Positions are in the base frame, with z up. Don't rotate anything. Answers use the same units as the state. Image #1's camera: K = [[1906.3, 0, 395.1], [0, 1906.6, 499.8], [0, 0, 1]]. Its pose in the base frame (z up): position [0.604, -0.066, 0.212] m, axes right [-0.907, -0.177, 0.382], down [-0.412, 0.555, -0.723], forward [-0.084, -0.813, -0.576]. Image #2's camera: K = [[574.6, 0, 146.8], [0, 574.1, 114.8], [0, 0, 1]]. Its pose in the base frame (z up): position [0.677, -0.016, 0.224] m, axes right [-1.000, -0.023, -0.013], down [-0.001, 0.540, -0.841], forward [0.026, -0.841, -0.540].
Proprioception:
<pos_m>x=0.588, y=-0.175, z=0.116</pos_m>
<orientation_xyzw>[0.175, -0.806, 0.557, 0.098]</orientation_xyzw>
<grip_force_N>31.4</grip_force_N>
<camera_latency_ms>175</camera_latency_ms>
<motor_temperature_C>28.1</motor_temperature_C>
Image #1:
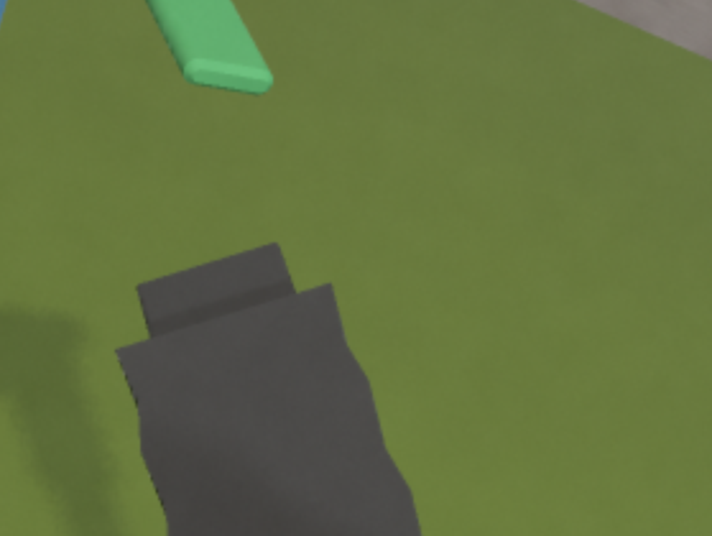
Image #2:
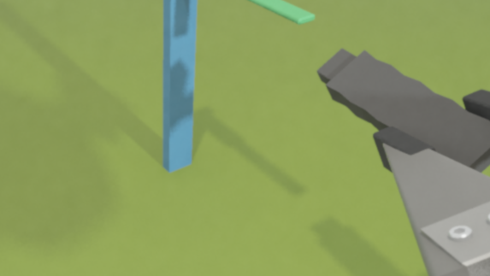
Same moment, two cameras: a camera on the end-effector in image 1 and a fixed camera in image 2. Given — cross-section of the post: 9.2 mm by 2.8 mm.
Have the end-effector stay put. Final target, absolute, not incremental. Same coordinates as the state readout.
x=0.588, y=-0.175, z=0.116
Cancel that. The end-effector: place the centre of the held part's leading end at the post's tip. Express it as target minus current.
x=0.007, y=-0.017, z=0.011
